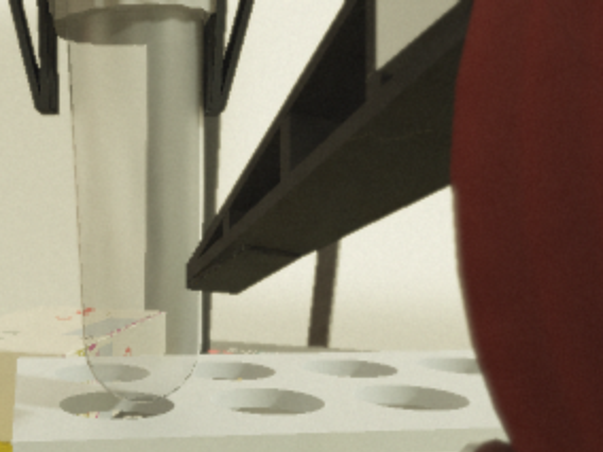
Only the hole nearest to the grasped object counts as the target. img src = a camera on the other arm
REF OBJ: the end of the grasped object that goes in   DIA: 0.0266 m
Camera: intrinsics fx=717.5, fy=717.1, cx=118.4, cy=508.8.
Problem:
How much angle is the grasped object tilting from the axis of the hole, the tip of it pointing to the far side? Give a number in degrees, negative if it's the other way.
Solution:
0

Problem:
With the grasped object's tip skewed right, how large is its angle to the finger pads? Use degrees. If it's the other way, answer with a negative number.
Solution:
2

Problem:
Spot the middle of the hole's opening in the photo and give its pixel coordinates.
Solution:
(116, 404)

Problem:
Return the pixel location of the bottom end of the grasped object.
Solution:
(143, 400)

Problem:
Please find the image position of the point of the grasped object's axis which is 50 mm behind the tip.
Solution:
(137, 162)

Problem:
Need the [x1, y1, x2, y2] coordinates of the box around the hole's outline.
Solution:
[59, 391, 174, 419]

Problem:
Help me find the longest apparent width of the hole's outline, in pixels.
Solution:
116 px

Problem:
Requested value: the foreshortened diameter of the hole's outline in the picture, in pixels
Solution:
28 px

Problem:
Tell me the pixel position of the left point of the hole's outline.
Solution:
(59, 403)

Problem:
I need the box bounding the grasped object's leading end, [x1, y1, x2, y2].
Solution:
[132, 397, 154, 402]

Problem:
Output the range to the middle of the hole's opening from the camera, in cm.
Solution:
17.0 cm

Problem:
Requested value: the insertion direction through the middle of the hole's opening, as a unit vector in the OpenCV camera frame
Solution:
[0.00, 0.92, 0.38]

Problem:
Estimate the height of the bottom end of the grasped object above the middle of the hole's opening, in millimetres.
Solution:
1.3 mm

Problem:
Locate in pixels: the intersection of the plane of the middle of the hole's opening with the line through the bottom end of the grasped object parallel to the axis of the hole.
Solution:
(143, 405)

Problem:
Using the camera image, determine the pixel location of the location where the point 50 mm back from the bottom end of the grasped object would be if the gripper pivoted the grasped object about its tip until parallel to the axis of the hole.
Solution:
(147, 161)
